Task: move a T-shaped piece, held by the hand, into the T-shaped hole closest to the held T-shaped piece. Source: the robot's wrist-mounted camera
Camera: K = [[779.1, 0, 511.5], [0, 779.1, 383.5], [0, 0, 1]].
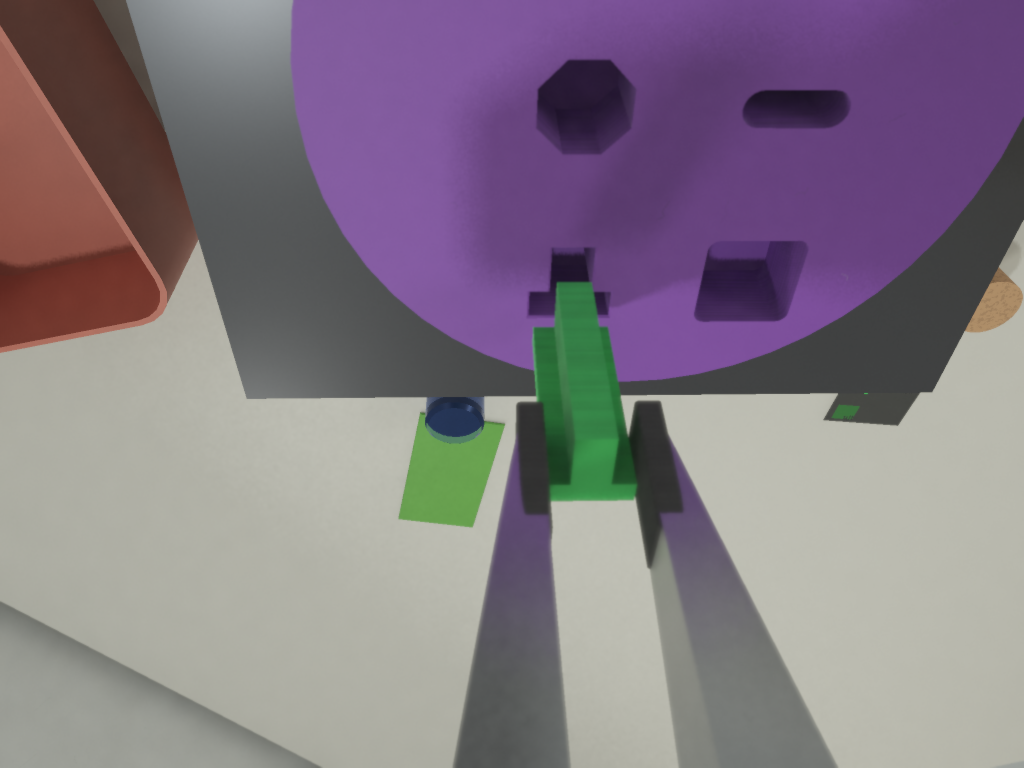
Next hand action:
It's lined up and straight, so slide it straight in.

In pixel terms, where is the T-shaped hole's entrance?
(571, 283)

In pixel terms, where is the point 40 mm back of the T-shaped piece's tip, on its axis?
(588, 440)

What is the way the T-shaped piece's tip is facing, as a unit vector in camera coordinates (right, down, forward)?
[-0.03, -0.68, 0.73]

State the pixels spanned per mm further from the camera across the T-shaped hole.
3.3

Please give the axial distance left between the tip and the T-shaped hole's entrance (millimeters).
11.3 mm

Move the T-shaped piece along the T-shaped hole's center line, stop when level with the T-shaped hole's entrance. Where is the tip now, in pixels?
(567, 284)
